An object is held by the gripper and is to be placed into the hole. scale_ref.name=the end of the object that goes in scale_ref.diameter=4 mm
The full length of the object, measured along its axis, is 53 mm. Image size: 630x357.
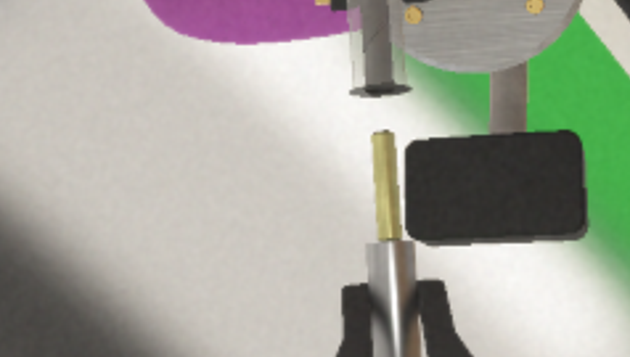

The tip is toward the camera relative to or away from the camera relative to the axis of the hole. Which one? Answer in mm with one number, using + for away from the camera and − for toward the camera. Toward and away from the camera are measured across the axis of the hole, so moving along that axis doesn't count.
0
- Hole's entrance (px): (380, 90)
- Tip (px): (382, 131)
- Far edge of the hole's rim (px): (380, 93)
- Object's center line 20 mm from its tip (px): (391, 255)
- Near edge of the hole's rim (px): (379, 87)
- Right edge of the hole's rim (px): (394, 89)
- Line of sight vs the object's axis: 81 deg
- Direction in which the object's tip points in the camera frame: [-0.07, -1.00, 0.04]
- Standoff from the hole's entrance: 7 mm
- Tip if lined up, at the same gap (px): (382, 131)
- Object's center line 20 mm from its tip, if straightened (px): (391, 255)
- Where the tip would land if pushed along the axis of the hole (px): (380, 90)
